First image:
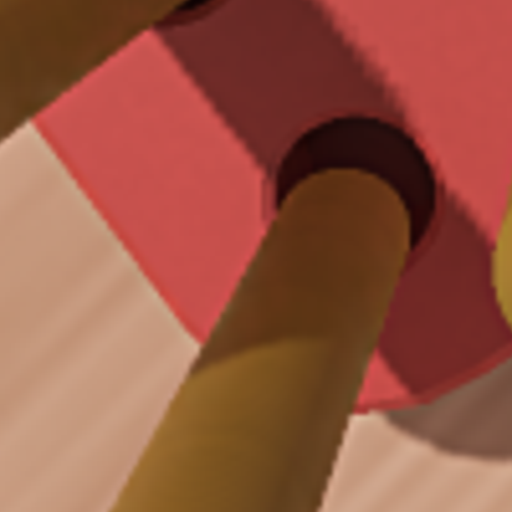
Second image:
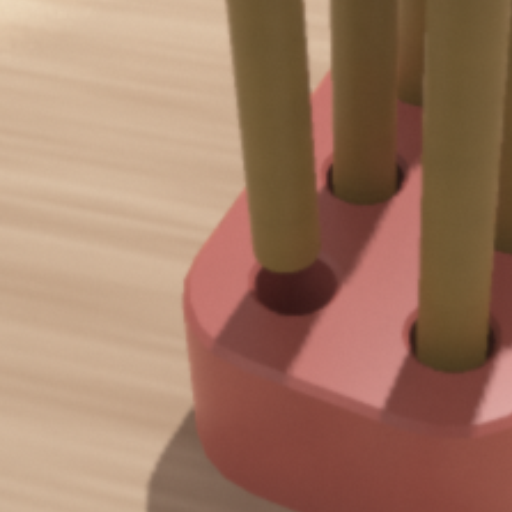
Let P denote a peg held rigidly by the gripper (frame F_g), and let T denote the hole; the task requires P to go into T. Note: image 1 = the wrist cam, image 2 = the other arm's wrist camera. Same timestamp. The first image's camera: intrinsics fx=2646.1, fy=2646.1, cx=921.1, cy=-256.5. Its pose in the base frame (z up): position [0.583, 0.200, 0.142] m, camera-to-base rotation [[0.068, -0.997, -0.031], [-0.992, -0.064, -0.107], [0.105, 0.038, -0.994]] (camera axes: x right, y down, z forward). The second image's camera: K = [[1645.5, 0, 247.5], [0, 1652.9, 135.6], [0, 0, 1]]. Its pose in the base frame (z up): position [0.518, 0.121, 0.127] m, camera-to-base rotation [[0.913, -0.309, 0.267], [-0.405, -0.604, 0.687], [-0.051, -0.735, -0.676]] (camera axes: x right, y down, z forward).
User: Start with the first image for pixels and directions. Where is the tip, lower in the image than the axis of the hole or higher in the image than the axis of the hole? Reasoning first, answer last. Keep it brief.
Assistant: Tip at (344,230), hole at (353,197)
Gap along the axis ≈ 4.0 mm
Pushed straight in, it lands at (353,211)
Its miss has a component of 13.9 px down in the image
Scale that way ≈ 21.54 px/mm
Offset = 13.9 / 21.54 = 0.6 mm
=> lower
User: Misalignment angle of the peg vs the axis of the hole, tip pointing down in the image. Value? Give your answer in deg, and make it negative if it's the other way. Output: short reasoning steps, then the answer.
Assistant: Tip at (344,230)
30 mm back along its center line: (244,454)
If it were straight, that would be at (242,429)
The difference has a component of 25.8 px down in the image
At about 29.69 px/mm, that's 25.8 / 29.69 = 0.9 mm
Its tail end leans asin(0.9 / 30) = 2° that way, so its tip points up in the image
=> -2
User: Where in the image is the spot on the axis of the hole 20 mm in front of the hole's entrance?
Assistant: (297,305)
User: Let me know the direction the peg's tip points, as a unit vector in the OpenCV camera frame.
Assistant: [-0.11, -0.07, 0.99]
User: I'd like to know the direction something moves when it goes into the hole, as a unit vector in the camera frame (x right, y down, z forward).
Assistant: [-0.10, -0.04, 0.99]
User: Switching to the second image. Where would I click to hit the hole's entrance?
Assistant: (295,280)
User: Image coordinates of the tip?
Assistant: (287,252)
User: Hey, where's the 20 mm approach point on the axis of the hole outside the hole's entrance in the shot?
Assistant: (287,111)
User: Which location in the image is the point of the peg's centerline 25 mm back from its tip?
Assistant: (267,30)
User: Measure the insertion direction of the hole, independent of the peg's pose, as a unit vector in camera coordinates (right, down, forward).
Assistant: [0.05, 0.73, 0.68]
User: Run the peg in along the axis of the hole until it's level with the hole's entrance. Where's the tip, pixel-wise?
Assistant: (288,283)
